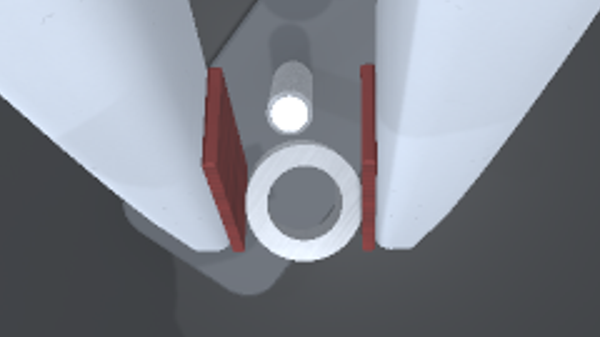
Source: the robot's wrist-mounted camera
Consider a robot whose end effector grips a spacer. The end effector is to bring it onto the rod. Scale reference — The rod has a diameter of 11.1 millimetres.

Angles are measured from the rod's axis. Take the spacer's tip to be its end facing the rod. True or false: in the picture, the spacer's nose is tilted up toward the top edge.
False
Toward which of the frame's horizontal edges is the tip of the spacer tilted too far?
Toward the bottom edge
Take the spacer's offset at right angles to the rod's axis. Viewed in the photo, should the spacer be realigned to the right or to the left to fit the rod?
Left
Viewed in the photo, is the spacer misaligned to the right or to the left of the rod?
Right
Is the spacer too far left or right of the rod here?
right
